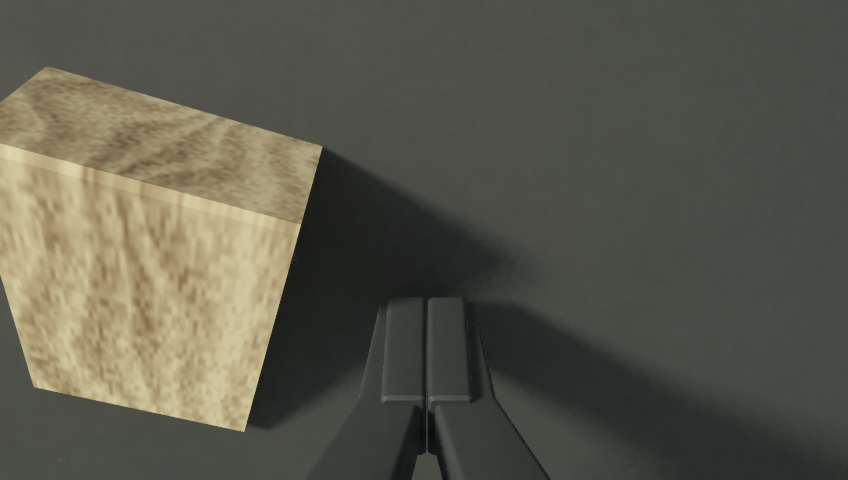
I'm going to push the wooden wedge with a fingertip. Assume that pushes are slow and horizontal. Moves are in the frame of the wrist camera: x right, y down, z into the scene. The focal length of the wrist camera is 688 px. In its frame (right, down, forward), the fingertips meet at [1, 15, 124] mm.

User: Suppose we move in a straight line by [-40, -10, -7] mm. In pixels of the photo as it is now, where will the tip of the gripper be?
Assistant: [191, 271]

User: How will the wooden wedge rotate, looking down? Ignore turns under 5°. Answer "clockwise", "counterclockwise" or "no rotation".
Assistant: no rotation
